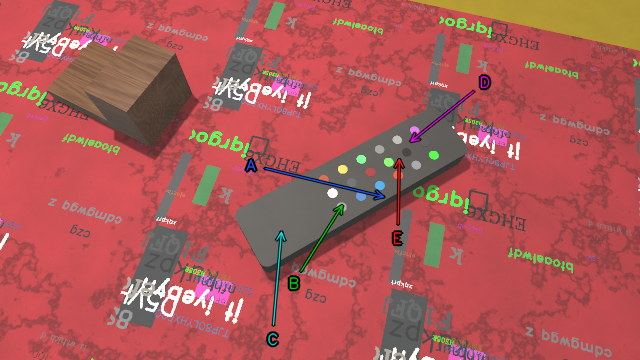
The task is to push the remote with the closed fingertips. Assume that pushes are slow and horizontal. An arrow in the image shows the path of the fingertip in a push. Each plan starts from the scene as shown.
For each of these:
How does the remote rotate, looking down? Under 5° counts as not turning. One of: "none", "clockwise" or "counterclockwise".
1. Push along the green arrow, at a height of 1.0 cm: clockwise
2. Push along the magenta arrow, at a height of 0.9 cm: none
